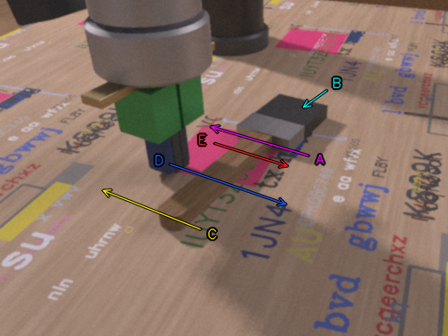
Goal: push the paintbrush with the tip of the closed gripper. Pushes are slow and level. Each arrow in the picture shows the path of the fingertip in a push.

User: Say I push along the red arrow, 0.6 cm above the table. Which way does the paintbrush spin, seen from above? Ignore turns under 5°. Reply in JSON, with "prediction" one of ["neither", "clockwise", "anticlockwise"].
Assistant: {"prediction": "anticlockwise"}
